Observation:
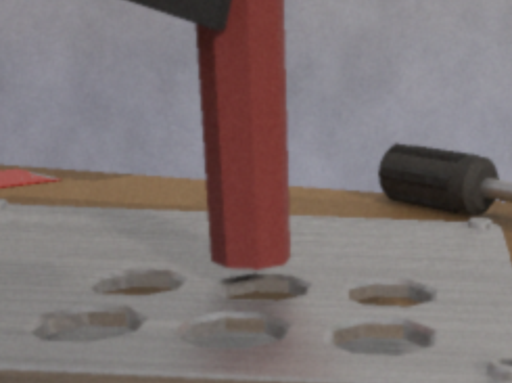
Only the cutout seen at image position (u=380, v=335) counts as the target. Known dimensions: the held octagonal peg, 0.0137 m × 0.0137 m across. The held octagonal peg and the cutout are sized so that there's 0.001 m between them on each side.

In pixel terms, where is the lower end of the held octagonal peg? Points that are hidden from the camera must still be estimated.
(251, 259)
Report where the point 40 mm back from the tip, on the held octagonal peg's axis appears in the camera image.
(240, 24)
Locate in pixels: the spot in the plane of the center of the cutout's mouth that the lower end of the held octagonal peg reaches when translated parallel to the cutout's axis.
(252, 281)
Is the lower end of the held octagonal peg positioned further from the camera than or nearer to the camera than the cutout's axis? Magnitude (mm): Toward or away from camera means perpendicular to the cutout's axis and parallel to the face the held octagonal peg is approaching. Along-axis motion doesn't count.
Further, 30.2 mm
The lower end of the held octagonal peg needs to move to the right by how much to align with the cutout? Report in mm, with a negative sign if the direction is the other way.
21.9
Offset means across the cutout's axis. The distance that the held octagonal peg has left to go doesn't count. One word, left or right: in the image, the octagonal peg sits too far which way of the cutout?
left
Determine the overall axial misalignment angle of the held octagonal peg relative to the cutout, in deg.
0 degrees
